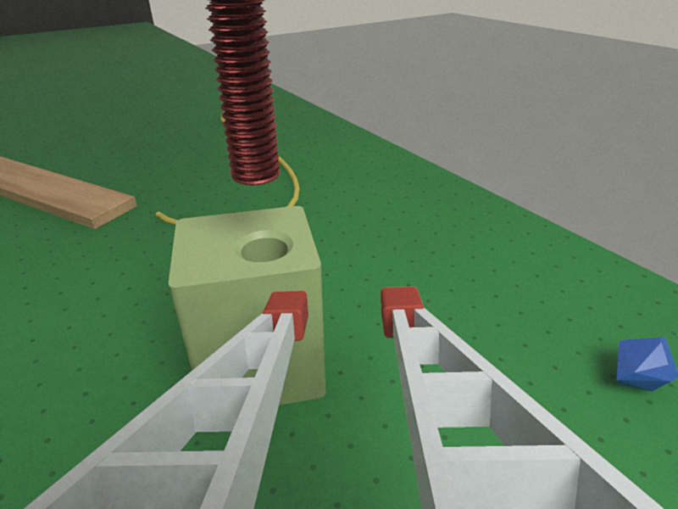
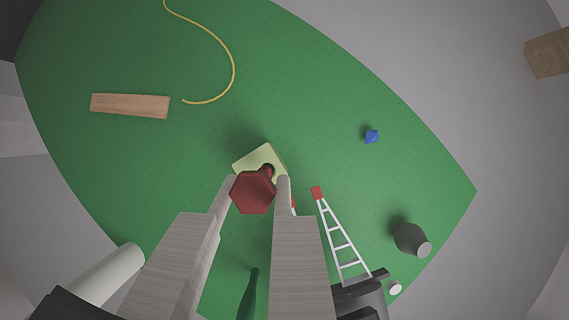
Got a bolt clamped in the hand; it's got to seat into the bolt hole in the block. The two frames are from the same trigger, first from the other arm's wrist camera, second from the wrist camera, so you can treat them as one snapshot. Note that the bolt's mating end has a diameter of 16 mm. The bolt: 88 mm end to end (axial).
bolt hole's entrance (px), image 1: [264, 245]
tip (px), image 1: [255, 175]
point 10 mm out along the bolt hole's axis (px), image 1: [261, 220]
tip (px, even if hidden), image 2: [264, 173]
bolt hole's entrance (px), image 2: [266, 170]
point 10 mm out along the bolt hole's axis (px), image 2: [266, 171]
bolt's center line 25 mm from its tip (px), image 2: [262, 177]
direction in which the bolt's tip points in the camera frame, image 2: [0.00, -0.07, 1.00]
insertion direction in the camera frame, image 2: [0.00, -0.07, 1.00]
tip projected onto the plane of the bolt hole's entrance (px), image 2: [267, 170]
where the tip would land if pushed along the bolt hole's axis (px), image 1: [264, 245]
